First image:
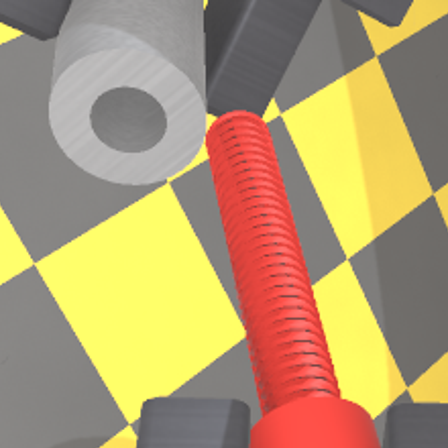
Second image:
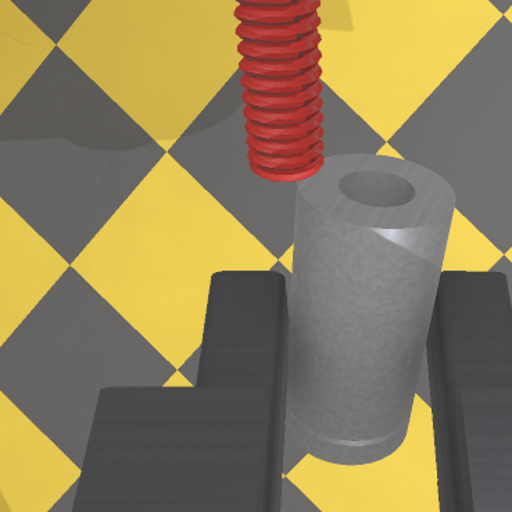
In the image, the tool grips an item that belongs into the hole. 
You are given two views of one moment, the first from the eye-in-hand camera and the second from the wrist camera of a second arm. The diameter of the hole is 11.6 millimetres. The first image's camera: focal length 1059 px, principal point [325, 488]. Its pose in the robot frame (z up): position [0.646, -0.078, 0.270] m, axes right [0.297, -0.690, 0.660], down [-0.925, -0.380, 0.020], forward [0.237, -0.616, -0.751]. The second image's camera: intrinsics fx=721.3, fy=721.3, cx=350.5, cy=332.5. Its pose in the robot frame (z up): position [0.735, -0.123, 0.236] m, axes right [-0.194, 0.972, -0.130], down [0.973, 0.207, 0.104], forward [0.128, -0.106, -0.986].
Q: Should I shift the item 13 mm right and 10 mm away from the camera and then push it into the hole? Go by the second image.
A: No. Swing the item's back end 5° right and 3° away from the camera, pivoting on its tip. Then make that move, and guide it straight in.
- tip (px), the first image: [237, 138]
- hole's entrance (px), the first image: [128, 120]
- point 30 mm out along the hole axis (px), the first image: [123, 252]
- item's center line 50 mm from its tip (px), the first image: [297, 387]
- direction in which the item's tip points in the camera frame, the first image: [-0.19, -0.80, 0.57]
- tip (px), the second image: [286, 164]
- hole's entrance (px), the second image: [376, 188]
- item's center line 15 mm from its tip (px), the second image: [279, 48]
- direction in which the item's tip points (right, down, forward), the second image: [0.00, 0.75, 0.66]
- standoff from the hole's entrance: 7 mm
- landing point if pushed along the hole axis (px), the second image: [284, 213]
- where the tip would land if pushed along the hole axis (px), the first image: [236, 109]
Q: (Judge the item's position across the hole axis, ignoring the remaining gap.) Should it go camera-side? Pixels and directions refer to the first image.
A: No.
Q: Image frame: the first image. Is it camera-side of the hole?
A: Yes.
